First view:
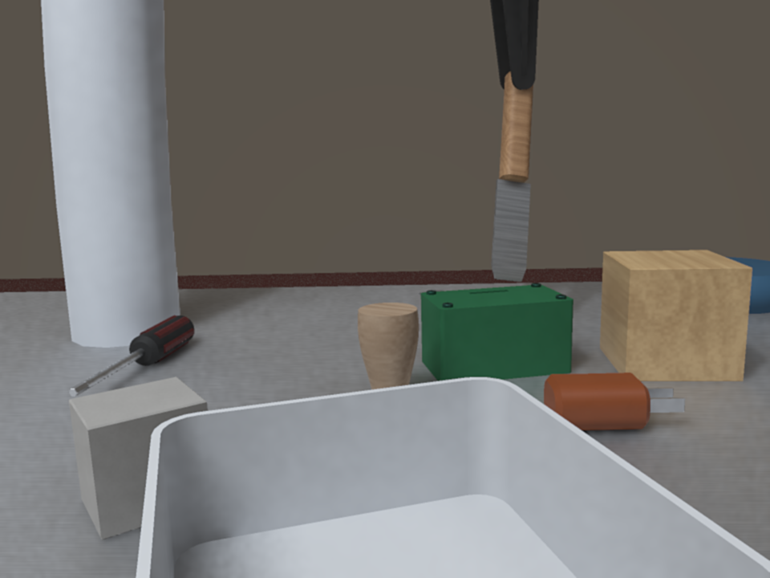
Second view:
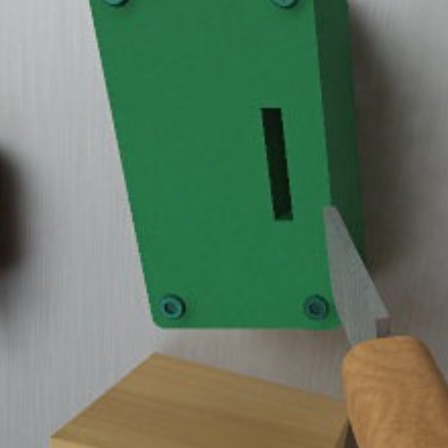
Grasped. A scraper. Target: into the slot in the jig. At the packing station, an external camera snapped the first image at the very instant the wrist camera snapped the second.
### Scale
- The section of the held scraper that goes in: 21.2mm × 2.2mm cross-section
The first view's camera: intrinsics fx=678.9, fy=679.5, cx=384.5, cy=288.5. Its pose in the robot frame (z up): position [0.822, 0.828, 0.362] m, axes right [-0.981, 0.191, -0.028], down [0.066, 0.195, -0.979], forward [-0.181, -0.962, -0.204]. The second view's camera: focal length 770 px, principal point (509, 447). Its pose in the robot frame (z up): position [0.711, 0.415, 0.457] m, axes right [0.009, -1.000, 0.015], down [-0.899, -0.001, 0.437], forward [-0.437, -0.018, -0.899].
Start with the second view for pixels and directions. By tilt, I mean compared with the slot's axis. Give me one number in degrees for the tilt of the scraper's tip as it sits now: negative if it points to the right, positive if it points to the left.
+18°
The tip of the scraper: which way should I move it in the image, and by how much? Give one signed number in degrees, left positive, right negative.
-18°
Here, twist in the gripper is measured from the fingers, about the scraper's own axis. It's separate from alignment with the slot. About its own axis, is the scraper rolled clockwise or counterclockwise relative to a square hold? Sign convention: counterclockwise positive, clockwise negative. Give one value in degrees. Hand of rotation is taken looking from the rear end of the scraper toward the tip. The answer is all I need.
-2
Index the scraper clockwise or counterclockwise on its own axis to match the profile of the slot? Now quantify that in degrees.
0°
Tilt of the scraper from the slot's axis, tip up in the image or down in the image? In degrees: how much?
up, 10°
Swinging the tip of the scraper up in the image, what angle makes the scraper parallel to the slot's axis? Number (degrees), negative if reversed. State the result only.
-10
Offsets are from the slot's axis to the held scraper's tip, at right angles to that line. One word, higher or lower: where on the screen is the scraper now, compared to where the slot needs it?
lower
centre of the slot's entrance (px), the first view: (488, 291)
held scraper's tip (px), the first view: (508, 280)
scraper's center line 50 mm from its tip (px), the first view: (512, 199)
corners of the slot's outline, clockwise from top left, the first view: (468, 292), (506, 289), (509, 291), (470, 294)
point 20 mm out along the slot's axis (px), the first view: (488, 257)
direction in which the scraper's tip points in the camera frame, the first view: [-0.08, 0.99, -0.15]
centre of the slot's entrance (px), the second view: (277, 165)
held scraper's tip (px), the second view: (329, 242)
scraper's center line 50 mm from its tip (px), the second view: (373, 346)
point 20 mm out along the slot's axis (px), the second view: (251, 177)
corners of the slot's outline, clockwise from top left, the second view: (260, 107), (281, 107), (293, 220), (274, 220)
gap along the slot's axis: 3.9 mm
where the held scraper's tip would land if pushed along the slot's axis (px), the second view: (332, 239)
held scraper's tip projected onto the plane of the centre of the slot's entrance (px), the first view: (507, 286)
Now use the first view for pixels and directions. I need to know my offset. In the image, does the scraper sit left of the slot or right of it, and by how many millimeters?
Right of it, 11.1 mm
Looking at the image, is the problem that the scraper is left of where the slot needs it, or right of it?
It's right of it.
